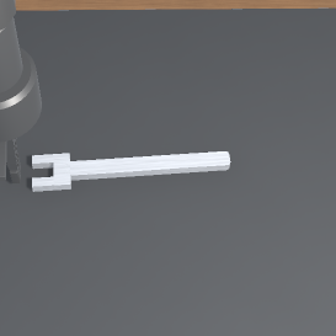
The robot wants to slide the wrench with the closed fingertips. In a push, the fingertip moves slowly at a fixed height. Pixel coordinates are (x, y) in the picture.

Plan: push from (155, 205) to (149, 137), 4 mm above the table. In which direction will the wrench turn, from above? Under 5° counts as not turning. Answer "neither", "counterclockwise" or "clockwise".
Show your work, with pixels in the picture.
In the picture, it goes mostly up.
The center of mass is at (122, 167).
The push's line passes right of the center of mass.
Pushing up, right of the center of mass, turns it counterclockwise.
Answer: counterclockwise
